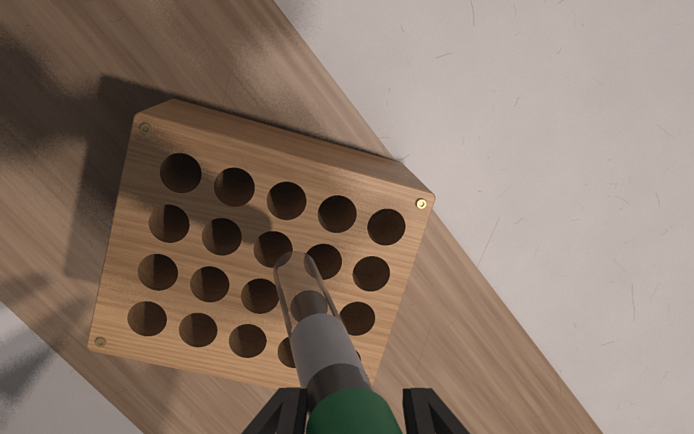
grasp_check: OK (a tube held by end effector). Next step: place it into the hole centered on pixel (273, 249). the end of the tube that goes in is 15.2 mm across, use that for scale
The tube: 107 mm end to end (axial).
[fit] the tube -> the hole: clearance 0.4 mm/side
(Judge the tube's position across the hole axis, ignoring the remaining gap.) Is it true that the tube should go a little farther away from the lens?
Yes

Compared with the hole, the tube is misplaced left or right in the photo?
Right

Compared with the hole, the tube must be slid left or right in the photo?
Left

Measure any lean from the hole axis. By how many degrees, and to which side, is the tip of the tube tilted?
7° to the left

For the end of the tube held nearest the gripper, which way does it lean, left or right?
right

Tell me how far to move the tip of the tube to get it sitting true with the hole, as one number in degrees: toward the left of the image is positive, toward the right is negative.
-7°
